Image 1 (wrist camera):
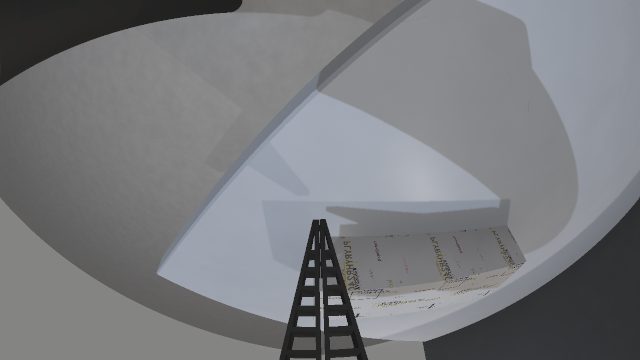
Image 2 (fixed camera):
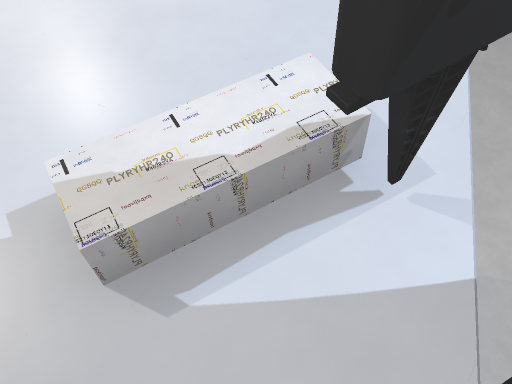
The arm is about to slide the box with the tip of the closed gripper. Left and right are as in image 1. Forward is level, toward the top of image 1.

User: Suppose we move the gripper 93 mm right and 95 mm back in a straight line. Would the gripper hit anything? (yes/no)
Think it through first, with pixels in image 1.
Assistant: Path of the gripper's tip: (319, 221) to (412, 277)
Height above the table: 14 mm to 14 mm
After 45 mm, a finger hits the box at (352, 290).
Answer: yes
